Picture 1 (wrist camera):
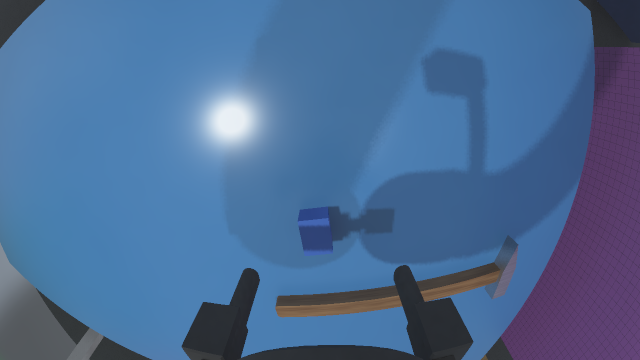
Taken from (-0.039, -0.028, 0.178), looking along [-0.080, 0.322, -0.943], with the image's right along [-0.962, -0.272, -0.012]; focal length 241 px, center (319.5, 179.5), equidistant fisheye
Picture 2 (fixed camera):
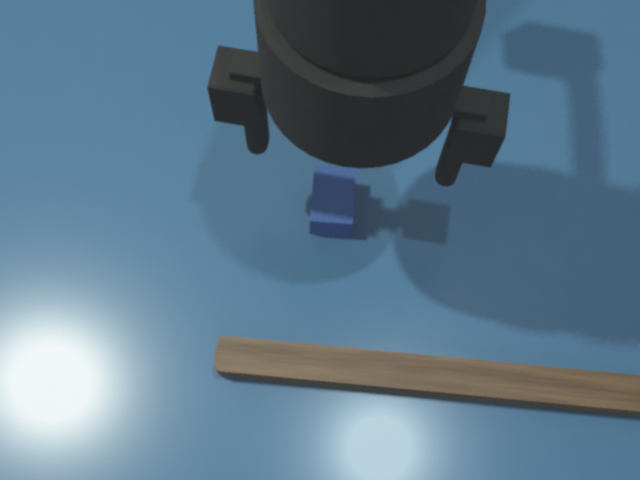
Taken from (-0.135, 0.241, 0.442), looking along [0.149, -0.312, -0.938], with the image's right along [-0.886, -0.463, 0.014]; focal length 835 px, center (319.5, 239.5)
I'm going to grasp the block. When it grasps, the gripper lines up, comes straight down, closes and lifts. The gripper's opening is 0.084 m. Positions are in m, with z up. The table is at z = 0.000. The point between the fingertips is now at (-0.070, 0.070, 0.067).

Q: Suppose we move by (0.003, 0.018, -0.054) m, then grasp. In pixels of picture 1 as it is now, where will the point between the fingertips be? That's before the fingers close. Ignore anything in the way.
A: (315, 248)

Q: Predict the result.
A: It's held firmly, and lifts cleanly.
